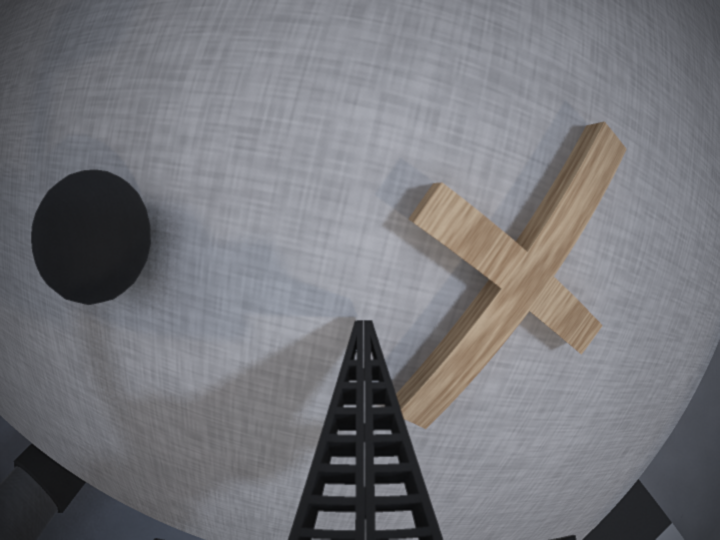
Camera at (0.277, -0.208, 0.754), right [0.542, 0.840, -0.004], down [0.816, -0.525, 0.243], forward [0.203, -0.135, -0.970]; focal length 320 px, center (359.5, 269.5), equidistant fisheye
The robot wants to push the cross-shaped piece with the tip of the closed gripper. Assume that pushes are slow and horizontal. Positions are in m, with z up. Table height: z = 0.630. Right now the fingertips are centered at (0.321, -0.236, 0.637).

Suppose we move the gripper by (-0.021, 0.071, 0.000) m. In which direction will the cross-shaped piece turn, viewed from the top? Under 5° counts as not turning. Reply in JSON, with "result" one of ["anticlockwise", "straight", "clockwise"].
{"result": "clockwise"}
